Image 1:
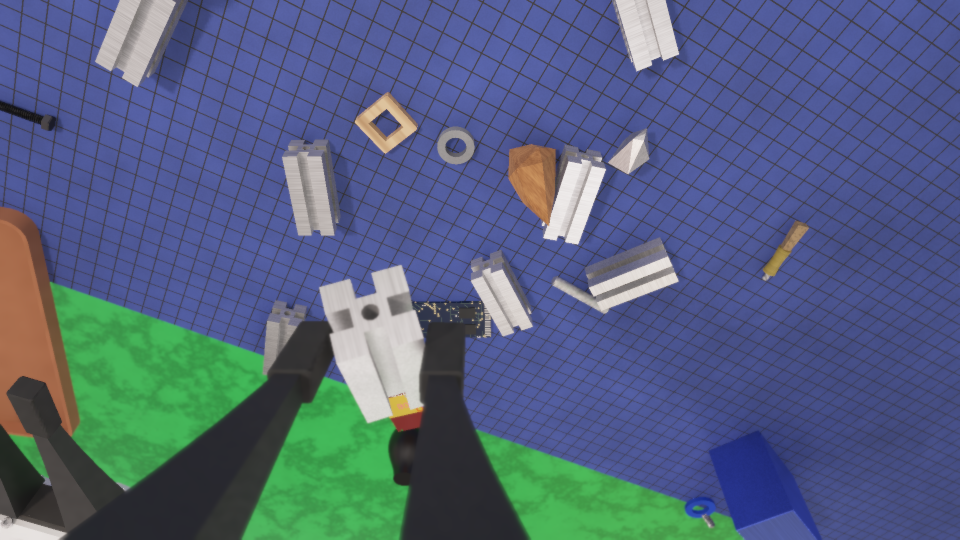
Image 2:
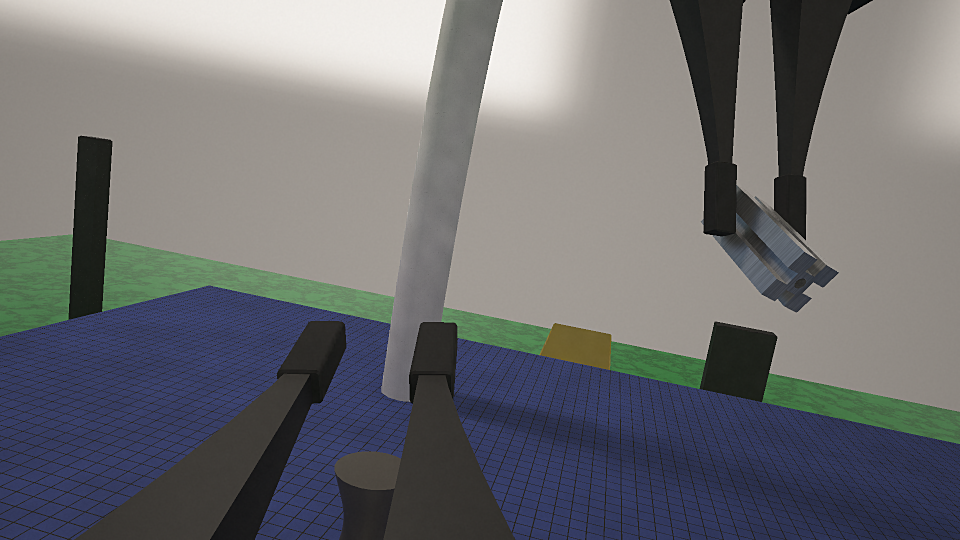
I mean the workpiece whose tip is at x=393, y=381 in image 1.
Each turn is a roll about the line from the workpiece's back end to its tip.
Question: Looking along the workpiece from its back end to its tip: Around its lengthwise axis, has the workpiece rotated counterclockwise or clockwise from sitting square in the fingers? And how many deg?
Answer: 18.3° counterclockwise

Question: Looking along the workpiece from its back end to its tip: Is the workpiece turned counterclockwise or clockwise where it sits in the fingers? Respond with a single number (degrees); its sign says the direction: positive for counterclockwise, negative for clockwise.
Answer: 18.3

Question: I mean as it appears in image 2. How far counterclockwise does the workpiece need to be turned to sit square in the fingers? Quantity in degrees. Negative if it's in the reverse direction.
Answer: 18.3

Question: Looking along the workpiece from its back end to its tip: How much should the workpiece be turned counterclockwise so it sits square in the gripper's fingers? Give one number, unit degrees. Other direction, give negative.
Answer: -18.3
